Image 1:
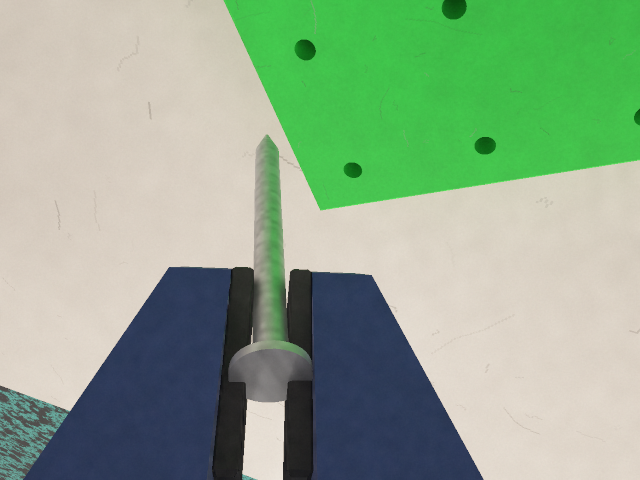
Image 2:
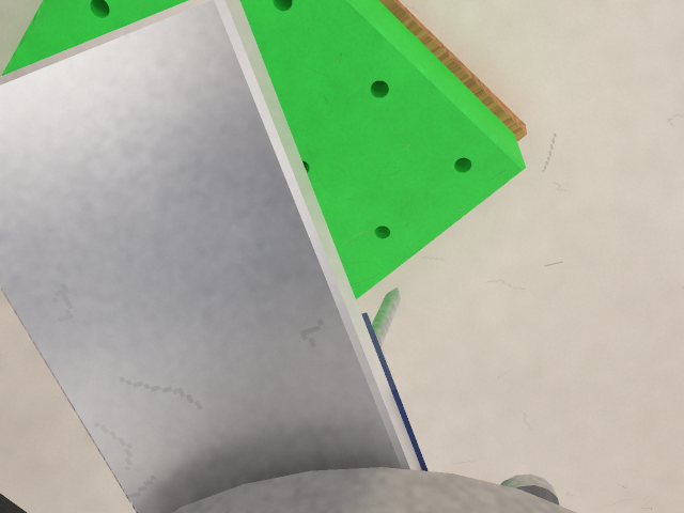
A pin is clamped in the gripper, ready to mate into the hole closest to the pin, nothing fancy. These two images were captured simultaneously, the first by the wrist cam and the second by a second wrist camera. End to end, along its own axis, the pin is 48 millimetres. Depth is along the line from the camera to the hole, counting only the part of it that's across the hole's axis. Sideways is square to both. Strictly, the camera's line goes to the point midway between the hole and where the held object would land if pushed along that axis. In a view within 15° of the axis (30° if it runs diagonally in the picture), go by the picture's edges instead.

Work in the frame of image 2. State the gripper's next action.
Swing the pin's rear end 12° right and 14° to the far side, pivoting on its tip. Shift the pin 3.8 mm left and 1.3 mm to the far side. Then slide it straight in.
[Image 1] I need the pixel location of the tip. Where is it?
[266, 135]
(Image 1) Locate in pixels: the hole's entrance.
[305, 50]
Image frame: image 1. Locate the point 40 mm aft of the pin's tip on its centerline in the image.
[269, 316]
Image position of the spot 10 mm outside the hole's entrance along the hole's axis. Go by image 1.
[291, 74]
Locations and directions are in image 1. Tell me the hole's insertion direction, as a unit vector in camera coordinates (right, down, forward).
[0.22, -0.66, 0.72]
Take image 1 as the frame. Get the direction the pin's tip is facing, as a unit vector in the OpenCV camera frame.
[-0.09, -0.61, 0.79]
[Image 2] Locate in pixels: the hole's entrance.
[382, 232]
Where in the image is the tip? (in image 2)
[397, 288]
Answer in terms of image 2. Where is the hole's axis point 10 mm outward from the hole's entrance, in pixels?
[381, 255]
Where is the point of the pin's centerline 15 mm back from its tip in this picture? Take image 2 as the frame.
[383, 319]
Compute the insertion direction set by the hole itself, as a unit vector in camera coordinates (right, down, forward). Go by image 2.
[0.07, -0.60, 0.80]
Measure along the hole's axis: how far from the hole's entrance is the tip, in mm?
23.9 mm
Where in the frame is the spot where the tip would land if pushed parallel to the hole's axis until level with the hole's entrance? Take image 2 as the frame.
[396, 228]
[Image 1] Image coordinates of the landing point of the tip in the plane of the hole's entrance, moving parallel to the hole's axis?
[303, 69]
